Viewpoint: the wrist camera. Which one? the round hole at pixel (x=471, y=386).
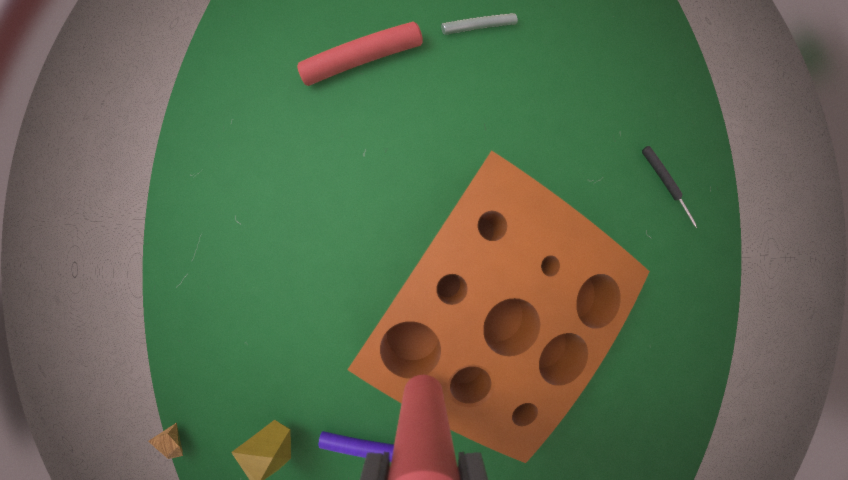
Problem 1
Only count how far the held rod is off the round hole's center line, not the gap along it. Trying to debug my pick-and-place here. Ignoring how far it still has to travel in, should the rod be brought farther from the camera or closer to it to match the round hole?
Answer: Farther
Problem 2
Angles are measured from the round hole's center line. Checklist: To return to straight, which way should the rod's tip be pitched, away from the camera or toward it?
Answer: The tip should be pitched 5° toward the camera.
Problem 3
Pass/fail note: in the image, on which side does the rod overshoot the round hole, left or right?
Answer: Left
